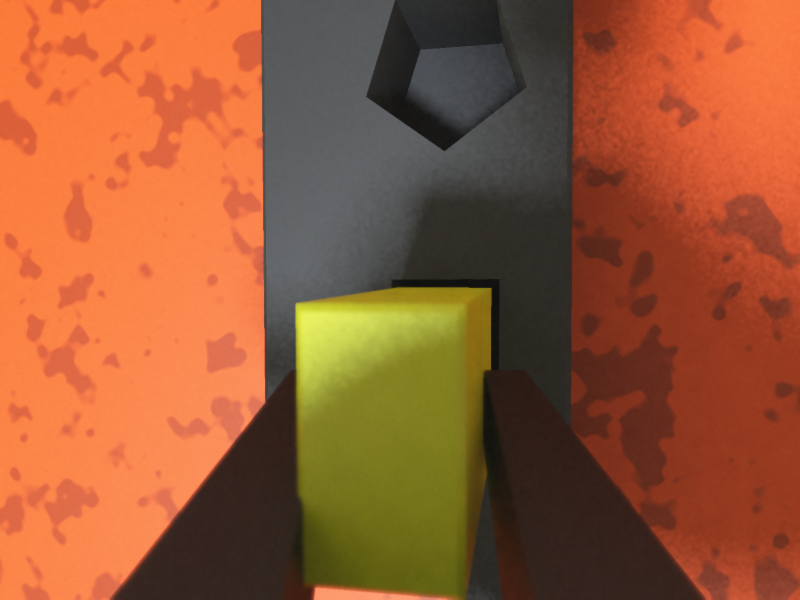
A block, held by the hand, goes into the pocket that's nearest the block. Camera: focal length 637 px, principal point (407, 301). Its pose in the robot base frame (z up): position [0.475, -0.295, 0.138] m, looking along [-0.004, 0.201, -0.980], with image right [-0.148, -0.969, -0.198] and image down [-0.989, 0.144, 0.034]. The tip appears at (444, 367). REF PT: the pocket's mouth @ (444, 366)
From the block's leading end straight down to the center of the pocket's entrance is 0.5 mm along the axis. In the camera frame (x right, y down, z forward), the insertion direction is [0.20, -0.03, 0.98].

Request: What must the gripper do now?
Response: It's lined up and straight, so slide it straight in.
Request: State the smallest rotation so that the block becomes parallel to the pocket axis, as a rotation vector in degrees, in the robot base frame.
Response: [-1, 1, 0]
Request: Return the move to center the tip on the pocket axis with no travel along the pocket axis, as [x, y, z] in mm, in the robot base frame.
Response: [0.1, 0.0, 0.0]
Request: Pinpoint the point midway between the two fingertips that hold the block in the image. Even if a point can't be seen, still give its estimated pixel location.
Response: (407, 393)
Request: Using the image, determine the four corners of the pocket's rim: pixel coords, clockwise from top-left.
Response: (391, 279), (499, 279), (498, 454), (392, 449)
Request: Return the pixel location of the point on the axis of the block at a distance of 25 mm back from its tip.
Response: (421, 396)
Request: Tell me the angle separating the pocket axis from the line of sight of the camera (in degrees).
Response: 11
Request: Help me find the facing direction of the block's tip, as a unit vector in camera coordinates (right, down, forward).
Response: [0.17, -0.05, 0.98]
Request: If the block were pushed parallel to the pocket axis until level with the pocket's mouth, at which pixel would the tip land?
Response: (444, 366)
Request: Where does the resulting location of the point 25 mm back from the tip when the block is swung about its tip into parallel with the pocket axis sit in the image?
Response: (416, 393)
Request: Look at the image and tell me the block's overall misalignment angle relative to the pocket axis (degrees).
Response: 2
